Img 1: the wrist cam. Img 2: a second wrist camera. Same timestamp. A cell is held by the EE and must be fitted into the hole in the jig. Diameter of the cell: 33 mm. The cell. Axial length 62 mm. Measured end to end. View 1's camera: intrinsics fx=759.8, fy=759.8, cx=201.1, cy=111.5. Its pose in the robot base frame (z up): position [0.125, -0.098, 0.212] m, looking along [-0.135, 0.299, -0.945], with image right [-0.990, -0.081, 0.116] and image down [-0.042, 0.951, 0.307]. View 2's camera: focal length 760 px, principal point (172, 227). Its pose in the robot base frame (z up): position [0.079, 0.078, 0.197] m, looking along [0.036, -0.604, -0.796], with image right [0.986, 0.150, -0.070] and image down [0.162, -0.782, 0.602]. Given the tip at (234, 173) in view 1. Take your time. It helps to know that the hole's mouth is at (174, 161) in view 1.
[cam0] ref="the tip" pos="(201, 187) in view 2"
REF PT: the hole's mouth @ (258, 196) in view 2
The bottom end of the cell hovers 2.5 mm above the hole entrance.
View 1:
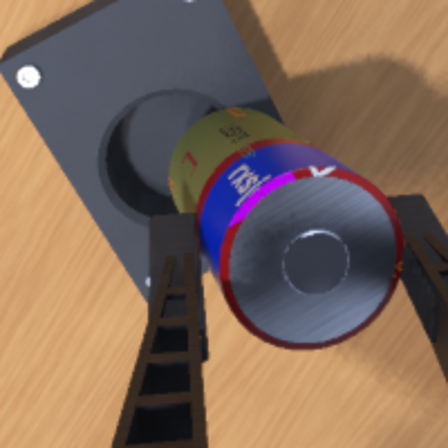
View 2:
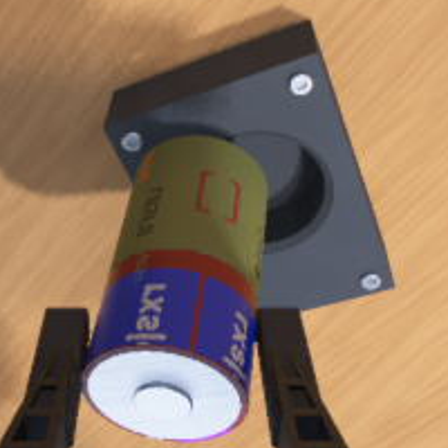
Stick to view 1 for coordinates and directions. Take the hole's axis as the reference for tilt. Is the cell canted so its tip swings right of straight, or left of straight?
Left

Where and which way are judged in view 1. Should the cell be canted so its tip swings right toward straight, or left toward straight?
Right

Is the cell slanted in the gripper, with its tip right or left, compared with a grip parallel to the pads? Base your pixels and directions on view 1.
left

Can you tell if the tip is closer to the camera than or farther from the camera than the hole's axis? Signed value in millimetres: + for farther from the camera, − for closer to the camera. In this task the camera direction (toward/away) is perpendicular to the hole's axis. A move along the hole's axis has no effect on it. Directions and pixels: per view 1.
6.7

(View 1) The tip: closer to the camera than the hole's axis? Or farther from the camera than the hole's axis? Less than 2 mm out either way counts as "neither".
farther

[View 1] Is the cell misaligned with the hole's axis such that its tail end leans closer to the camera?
yes

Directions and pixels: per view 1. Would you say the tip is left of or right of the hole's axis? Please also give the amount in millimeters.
right, 13.4 mm

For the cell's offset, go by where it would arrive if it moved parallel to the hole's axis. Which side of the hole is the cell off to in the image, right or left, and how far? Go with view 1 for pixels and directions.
Right, 13.4 mm
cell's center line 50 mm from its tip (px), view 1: (295, 239)
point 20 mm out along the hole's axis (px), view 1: (181, 195)
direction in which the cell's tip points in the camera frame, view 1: [-0.18, -0.17, 0.97]
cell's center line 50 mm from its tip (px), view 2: (171, 351)
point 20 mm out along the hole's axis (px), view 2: (260, 245)
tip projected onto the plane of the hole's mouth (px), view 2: (201, 181)
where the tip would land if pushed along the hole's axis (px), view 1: (233, 169)

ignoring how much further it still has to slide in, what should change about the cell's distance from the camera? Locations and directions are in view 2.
make it farther

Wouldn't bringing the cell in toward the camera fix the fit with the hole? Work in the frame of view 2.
No

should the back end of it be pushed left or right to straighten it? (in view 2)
right

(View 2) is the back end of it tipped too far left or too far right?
left
